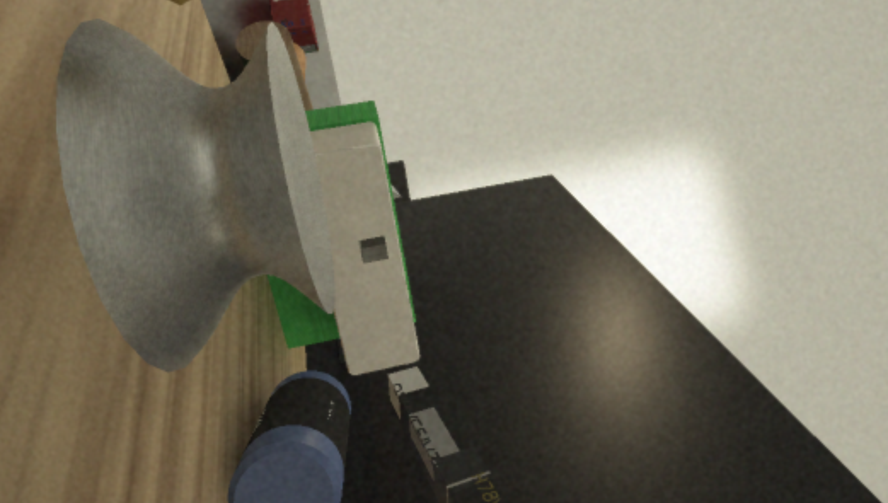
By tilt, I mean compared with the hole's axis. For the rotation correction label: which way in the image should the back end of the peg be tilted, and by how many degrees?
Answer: Left, 12°

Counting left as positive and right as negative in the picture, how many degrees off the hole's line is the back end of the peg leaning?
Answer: -12°

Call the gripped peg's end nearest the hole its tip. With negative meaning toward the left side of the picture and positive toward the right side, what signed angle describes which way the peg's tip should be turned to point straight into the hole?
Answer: +12°

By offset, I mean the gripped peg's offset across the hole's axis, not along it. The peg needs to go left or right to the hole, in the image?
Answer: Left
